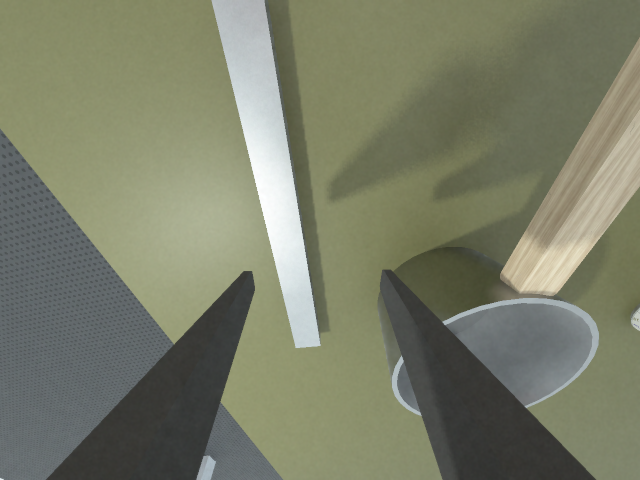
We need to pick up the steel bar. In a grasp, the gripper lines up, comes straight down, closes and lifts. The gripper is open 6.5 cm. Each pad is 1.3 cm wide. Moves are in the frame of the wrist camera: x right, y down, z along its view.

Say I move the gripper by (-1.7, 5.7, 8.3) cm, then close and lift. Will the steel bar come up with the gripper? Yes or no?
No

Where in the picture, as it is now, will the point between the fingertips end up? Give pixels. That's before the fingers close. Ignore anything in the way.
(299, 326)

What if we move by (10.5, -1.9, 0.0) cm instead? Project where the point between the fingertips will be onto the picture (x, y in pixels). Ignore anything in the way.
(523, 240)

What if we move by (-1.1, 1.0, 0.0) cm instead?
(295, 297)
